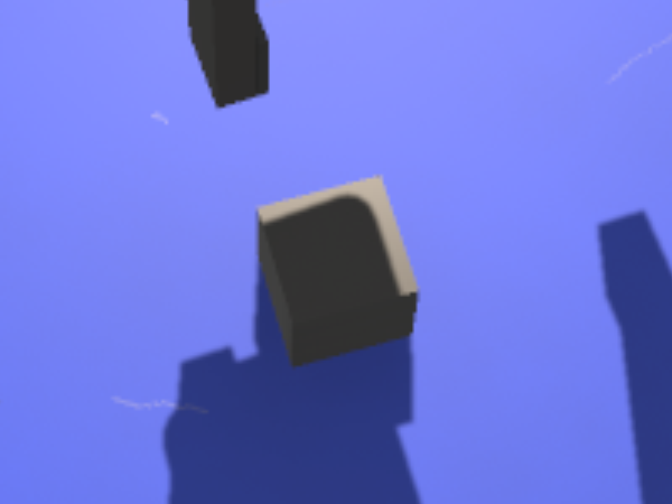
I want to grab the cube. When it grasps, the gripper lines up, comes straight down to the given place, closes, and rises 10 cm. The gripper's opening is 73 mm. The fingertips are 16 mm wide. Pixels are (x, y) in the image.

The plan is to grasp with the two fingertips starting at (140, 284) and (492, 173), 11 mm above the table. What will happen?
It's held firmly, and lifts cleanly.
